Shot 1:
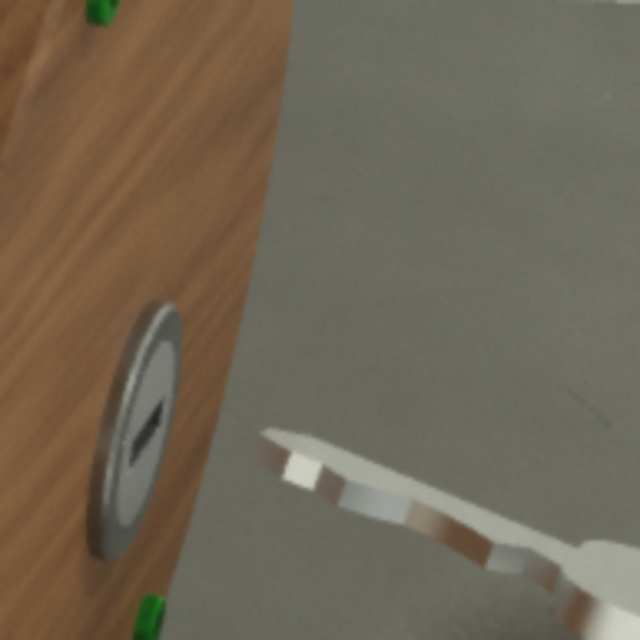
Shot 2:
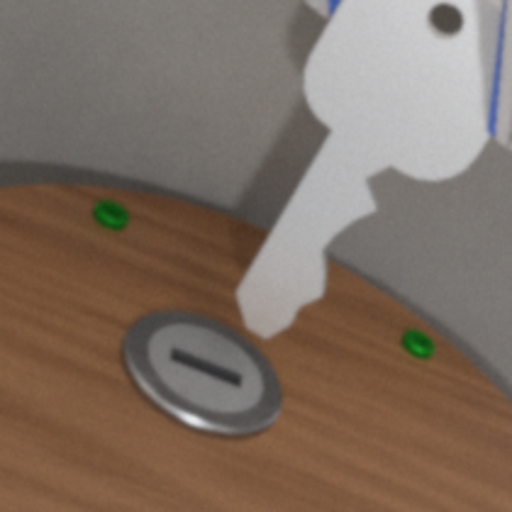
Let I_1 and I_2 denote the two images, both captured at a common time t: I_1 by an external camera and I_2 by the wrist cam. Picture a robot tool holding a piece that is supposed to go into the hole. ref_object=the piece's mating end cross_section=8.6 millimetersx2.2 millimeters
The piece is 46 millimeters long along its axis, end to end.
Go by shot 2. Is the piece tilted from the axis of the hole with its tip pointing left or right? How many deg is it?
Left, 1°

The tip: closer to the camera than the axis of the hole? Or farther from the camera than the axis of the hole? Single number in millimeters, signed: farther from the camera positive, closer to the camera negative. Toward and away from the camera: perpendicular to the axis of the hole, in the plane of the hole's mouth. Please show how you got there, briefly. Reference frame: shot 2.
Shot 2: tip at [258, 329], hole at [206, 367]
Shot 1: tip at [259, 444], hole at [145, 433]
Let g be the gap along the axis, d the offset away from shot 2's camera, and s the offset to the right in shot 2
s ≈ 3.0 mm
In shot 2 it looks 6.6 mm out along the axis: 0.82 g + 0.58 d - 0.01 s = 6.6
In shot 1 it looks -1.3 mm across the axis (down is positive): 0.97 d + 0.23 s = -1.3
Solving: g = 9.5 mm, d = -2.1 mm
=> -2.1

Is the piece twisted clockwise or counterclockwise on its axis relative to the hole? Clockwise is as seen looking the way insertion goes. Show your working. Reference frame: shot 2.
Across its tip, its midline runs from [248, 323] to [268, 335]
Matched to the hole, that would run from [248, 325] to [268, 334]
So it's rolled about 15° clockwise
=> Clockwise

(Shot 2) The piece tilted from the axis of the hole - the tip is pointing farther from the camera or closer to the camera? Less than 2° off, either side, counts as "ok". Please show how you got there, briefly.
If it were straight, the piece would be seen about 57° from end-on
It's seen about 66° from end-on
Its tail end leans 66 - 57 = 9° farther from the camera, so its tip points closer to the camera
=> Closer

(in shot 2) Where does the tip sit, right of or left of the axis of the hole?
Right

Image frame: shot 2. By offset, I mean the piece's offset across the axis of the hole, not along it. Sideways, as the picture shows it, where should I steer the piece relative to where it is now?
Further left

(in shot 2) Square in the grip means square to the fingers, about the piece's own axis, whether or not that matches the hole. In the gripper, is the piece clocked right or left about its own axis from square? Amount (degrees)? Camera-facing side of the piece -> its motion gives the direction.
Right, 17°
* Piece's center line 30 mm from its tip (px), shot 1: [621, 596]
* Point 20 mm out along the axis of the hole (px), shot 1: [393, 493]
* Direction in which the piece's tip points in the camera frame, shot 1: [-0.91, -0.35, 0.22]
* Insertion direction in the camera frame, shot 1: [-0.96, -0.19, 0.22]
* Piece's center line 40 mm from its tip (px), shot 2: [436, 35]
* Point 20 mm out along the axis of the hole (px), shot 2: [279, 239]
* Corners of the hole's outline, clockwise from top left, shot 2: [171, 346], [242, 374], [240, 388], [169, 360]
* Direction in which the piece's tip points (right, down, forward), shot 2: [-0.50, 0.81, 0.30]
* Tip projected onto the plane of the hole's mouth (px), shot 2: [223, 389]
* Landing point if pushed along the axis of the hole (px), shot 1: [141, 415]
